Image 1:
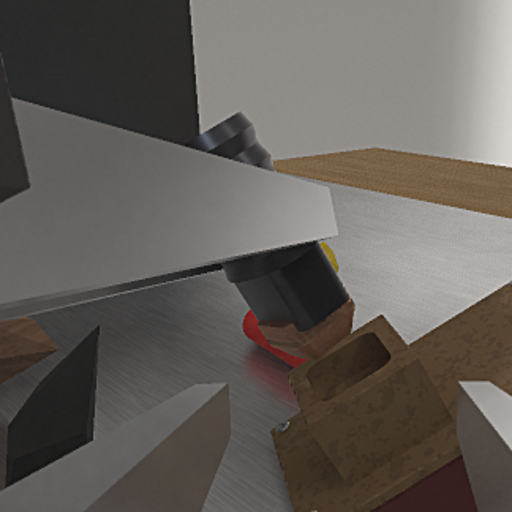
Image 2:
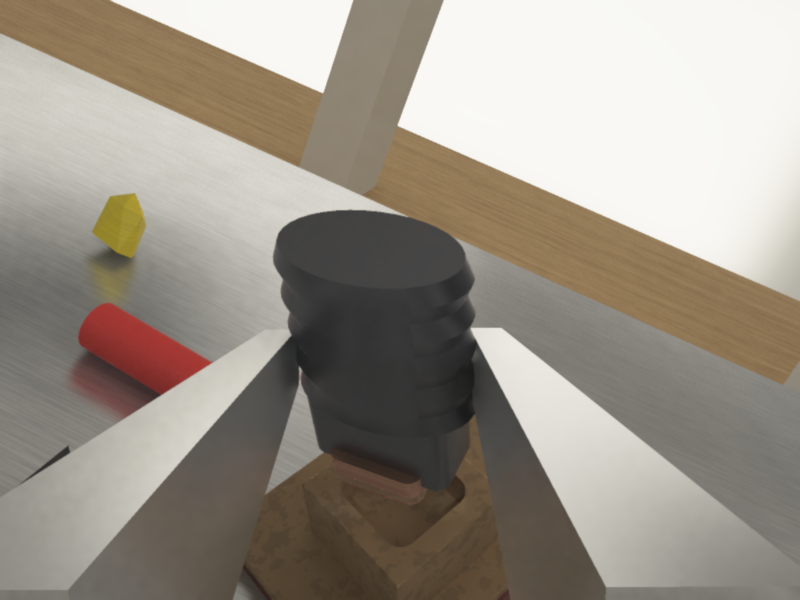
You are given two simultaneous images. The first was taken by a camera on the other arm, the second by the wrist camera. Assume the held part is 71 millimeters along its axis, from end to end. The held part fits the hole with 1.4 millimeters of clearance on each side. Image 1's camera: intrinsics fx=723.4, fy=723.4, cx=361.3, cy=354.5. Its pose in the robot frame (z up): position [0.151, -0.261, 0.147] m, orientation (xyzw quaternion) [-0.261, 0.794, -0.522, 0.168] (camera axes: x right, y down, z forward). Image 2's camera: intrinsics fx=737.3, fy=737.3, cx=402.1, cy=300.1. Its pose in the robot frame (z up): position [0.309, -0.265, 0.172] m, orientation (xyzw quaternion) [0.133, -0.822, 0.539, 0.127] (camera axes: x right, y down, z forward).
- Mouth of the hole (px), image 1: (347, 365)
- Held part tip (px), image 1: (323, 343)
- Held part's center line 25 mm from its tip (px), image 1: (281, 275)
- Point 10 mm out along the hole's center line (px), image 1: (332, 341)
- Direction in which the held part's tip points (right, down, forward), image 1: [0.48, 0.81, 0.35]
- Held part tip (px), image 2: (397, 473)
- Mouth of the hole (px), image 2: (402, 488)
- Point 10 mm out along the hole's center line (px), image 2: (402, 467)
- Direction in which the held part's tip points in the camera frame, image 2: [0.08, 0.78, 0.63]
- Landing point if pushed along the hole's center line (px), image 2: (397, 496)
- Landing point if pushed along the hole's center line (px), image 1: (340, 371)
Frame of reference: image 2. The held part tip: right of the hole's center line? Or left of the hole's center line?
Left
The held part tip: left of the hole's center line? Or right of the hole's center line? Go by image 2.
Left
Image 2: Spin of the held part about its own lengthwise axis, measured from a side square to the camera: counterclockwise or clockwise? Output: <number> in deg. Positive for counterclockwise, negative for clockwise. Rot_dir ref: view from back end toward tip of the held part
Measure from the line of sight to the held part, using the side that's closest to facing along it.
-32
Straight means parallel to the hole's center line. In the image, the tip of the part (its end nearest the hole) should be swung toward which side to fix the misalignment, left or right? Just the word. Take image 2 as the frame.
left
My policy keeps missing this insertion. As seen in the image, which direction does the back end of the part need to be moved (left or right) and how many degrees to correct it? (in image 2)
Right, 4 degrees
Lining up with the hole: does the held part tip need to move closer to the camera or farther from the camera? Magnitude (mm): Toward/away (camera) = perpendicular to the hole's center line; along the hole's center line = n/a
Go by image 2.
2.5 mm farther
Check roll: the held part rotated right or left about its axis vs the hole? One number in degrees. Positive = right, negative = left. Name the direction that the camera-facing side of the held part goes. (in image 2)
22
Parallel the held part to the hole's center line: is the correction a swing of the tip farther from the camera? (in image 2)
Yes
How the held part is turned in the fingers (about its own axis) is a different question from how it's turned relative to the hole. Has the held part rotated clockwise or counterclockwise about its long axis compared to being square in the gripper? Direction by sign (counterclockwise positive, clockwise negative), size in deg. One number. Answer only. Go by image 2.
-26
